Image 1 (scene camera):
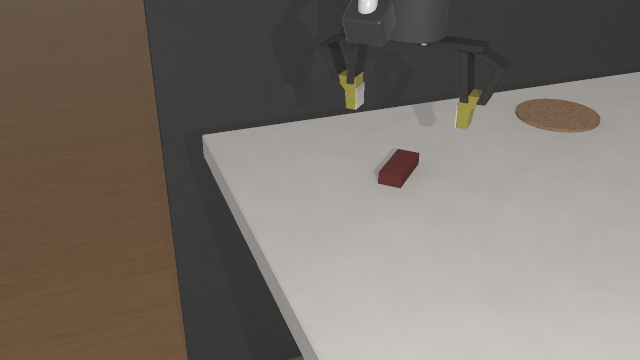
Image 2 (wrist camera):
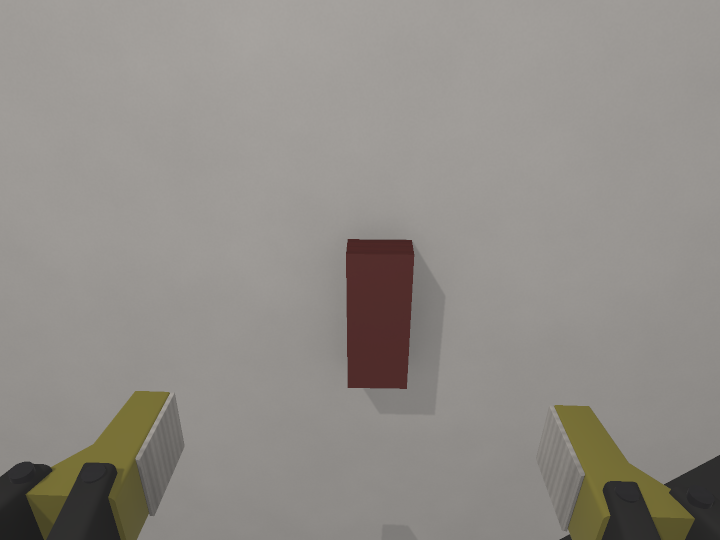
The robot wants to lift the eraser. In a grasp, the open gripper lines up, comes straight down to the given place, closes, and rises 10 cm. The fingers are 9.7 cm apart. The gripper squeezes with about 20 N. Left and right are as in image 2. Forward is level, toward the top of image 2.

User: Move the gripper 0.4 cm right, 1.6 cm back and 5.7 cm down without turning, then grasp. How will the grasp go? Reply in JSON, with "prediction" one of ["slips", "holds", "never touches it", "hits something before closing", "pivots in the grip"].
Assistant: {"prediction": "holds"}

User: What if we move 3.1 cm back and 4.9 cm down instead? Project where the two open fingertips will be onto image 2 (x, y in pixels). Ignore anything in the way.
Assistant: (237, 388) and (490, 396)

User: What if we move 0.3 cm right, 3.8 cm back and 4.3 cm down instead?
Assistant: (243, 413) and (500, 422)

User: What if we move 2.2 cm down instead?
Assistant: (204, 368) and (520, 379)

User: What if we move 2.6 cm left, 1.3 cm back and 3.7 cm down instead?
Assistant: (148, 368) and (428, 378)

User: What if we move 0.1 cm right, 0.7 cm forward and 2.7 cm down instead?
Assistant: (209, 339) and (522, 349)

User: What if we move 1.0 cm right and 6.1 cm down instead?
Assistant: (261, 303) and (519, 311)
